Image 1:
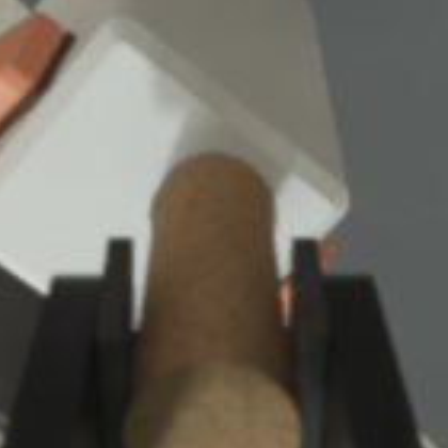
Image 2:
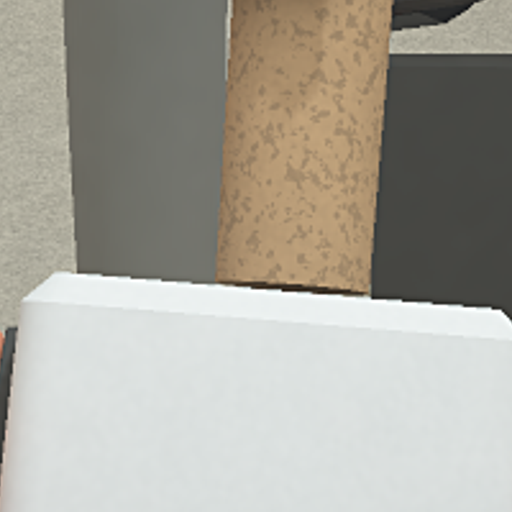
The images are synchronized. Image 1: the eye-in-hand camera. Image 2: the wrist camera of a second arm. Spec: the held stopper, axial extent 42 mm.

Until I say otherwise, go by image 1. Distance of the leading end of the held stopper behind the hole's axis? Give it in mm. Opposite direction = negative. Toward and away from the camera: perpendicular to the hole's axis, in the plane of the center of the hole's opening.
-2.1
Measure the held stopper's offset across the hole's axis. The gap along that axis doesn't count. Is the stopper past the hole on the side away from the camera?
No
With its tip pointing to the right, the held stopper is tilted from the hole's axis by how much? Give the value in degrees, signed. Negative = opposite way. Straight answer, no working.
0
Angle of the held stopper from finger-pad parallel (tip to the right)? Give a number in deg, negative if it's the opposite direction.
0
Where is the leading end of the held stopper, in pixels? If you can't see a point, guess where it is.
(212, 205)
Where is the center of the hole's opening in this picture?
(213, 217)
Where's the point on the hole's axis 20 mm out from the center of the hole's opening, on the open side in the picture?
(214, 309)
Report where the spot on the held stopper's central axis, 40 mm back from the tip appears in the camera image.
(212, 422)
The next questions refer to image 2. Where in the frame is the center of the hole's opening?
(311, 306)
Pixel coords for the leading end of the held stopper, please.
(291, 288)
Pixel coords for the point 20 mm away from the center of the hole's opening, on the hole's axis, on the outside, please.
(327, 57)
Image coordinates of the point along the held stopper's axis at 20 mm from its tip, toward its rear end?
(309, 42)
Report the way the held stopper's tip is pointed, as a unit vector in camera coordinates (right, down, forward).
[-0.08, 0.97, -0.22]
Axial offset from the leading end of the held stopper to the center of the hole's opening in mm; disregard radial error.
1.4 mm
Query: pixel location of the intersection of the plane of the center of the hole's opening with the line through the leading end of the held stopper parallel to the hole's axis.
(290, 306)
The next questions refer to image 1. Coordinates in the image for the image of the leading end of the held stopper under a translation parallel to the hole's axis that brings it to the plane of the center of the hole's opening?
(212, 199)
